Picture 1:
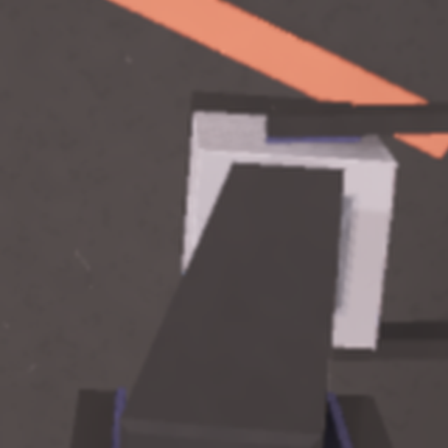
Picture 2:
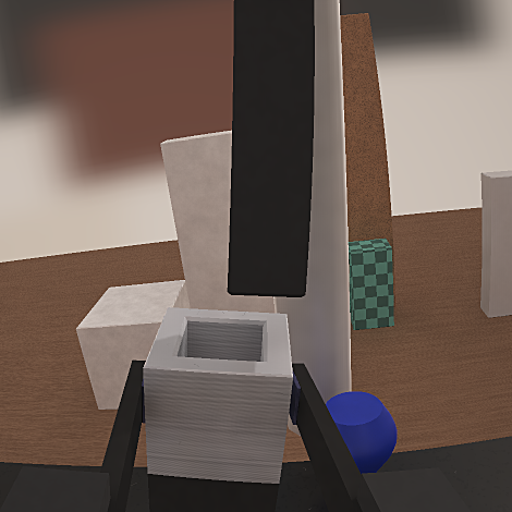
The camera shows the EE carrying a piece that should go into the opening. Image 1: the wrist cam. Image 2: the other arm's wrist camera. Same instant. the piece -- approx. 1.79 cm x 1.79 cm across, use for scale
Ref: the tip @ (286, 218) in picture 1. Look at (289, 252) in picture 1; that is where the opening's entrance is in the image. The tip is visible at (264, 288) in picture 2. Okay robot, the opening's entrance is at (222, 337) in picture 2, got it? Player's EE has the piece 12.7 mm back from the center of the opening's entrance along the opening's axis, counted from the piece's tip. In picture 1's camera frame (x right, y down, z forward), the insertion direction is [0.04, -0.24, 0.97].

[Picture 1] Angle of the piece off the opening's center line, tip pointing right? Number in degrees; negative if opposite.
8
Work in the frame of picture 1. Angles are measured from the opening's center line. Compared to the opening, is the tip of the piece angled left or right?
Right.
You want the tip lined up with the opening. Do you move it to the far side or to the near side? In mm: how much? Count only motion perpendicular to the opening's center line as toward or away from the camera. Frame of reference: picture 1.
9.9 mm to the far side
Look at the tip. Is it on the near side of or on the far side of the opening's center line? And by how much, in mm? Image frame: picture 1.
9.9 mm to the near side
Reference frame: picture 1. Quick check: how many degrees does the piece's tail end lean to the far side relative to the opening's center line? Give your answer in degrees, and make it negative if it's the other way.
-3
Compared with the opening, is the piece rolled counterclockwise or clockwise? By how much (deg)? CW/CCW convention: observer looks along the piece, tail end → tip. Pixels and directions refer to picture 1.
2° counterclockwise
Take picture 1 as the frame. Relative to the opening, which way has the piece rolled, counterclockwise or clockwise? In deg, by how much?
2° counterclockwise
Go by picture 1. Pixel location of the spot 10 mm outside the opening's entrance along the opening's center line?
(295, 270)
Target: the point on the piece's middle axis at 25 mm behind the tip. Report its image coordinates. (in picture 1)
(275, 265)
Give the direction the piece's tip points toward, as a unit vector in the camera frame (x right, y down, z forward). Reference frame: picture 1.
[0.19, -0.23, 0.95]
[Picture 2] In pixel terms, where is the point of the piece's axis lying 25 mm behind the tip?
(268, 184)
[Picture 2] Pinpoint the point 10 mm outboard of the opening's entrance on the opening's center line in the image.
(224, 300)
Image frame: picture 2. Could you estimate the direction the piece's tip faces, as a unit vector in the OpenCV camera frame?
[-0.02, 0.98, 0.21]
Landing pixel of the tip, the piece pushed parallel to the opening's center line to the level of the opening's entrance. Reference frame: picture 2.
(261, 334)
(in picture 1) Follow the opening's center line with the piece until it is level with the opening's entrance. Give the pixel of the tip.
(279, 197)
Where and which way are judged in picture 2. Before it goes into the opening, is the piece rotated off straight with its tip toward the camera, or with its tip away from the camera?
It's rotated with its tip toward the camera.
